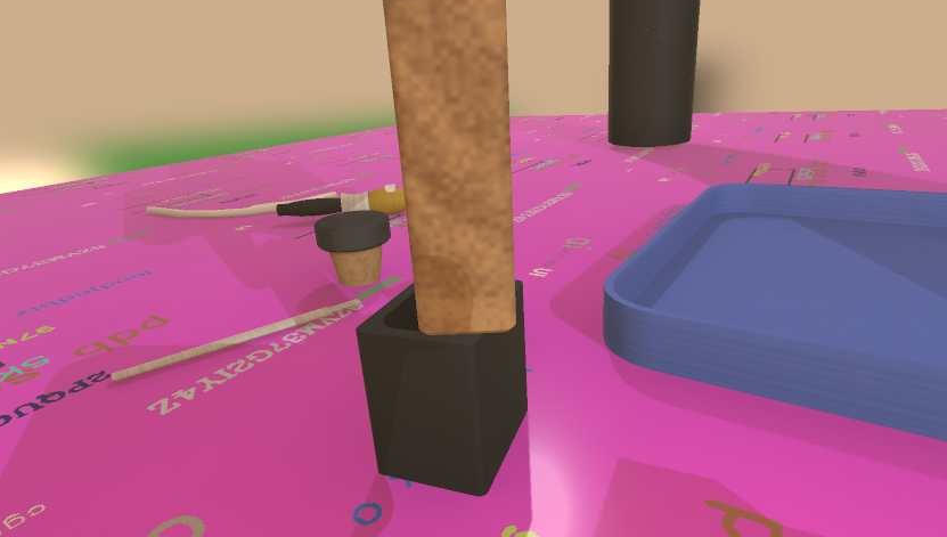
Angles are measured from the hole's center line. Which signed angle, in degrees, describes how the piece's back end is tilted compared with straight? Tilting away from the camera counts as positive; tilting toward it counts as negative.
-3°
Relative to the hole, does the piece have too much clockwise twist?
No.
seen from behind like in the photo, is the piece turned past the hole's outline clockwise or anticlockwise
anticlockwise
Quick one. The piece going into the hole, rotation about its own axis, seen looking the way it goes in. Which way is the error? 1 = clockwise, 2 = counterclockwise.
2
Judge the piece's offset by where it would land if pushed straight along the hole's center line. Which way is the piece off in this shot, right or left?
It's off to the right.
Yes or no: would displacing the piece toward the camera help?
No
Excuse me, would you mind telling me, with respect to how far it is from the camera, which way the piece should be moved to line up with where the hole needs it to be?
Farther from the camera
